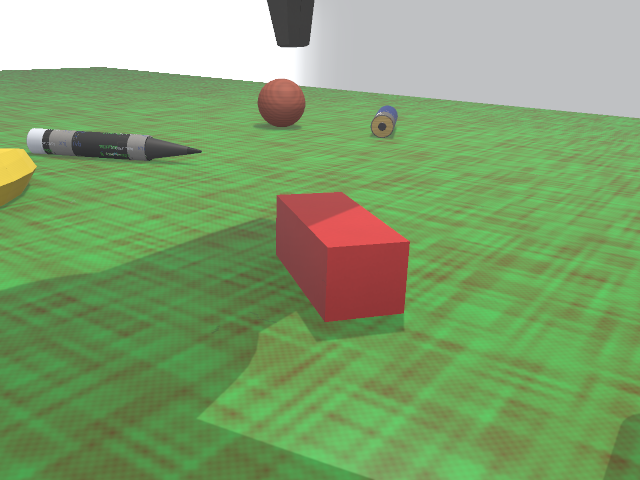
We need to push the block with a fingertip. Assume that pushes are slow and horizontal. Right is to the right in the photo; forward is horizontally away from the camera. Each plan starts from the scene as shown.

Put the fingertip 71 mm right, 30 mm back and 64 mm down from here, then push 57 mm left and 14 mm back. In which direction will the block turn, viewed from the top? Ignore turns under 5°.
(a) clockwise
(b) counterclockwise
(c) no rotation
b

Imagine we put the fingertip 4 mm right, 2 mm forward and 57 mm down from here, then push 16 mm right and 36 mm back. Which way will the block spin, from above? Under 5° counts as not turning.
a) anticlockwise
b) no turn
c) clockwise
c

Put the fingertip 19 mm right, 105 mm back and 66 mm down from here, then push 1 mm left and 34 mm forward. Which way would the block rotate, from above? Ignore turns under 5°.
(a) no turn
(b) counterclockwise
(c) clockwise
a

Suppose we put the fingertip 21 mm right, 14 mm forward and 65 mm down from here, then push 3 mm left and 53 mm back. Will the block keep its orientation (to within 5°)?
Yes

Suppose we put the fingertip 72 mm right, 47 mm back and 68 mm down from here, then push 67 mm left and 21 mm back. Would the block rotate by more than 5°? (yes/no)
yes

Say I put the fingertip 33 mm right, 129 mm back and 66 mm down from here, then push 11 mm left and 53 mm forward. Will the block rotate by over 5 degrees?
No

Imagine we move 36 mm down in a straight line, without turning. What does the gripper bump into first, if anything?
Nothing

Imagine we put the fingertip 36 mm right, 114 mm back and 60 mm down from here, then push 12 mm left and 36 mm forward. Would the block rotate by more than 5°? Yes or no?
No
